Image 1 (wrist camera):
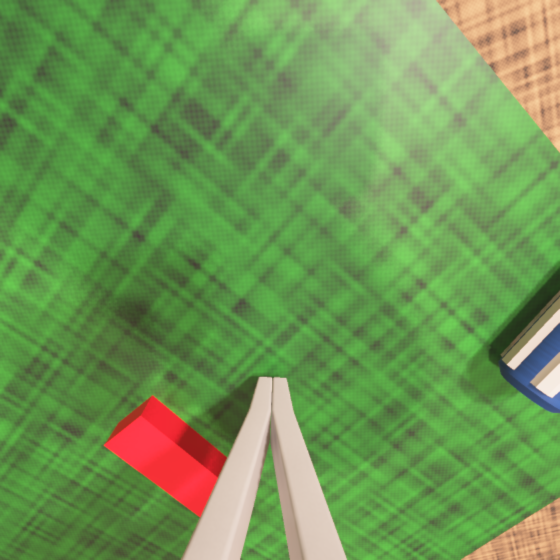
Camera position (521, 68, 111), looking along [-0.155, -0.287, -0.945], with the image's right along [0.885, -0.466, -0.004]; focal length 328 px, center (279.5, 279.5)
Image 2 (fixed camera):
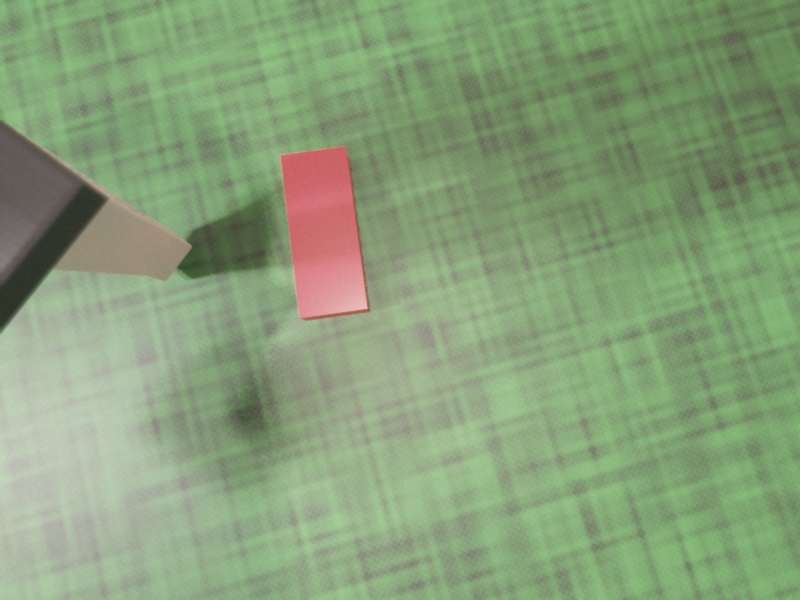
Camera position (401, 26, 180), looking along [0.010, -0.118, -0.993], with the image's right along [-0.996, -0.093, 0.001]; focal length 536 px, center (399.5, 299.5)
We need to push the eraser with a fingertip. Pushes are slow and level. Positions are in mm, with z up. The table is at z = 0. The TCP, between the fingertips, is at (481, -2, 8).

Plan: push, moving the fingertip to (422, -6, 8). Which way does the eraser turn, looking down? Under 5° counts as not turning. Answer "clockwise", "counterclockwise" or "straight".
counterclockwise

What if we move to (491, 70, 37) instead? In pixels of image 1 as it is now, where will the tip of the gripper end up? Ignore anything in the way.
(157, 225)

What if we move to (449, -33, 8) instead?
(240, 476)

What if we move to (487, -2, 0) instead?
(286, 375)

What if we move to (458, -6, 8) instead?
(227, 423)
